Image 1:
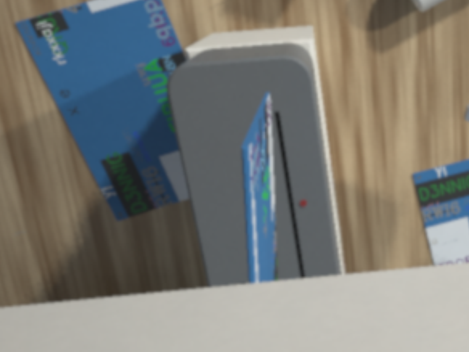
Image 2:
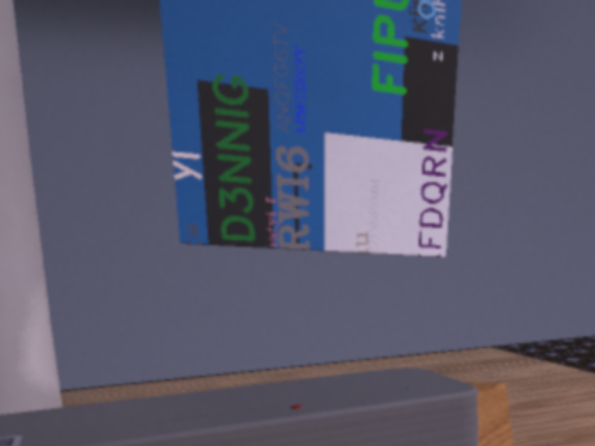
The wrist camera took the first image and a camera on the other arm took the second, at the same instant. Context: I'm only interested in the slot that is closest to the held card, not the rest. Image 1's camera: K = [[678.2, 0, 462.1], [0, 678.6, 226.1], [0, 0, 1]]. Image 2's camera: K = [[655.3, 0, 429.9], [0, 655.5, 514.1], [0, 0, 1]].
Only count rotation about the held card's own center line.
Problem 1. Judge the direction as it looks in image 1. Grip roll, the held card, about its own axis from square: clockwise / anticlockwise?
clockwise
